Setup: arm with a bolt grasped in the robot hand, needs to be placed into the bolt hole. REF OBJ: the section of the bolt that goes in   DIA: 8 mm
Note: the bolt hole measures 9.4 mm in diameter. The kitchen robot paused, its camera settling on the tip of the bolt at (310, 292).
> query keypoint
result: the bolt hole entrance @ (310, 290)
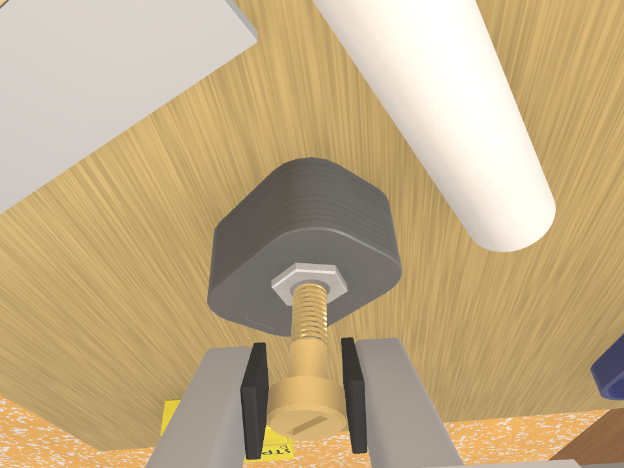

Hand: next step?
Swing the bolt's tail end 4° right and 6° farther from the camera, pivoting on its tip. Then push it straight in.
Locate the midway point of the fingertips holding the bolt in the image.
(305, 369)
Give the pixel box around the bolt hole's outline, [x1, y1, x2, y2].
[289, 279, 330, 300]
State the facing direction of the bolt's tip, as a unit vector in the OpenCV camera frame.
[0.02, -0.72, 0.70]
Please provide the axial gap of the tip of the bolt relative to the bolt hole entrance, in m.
0.001 m
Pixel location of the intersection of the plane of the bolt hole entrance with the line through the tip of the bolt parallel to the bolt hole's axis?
(310, 290)
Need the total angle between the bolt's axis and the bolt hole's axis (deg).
7°
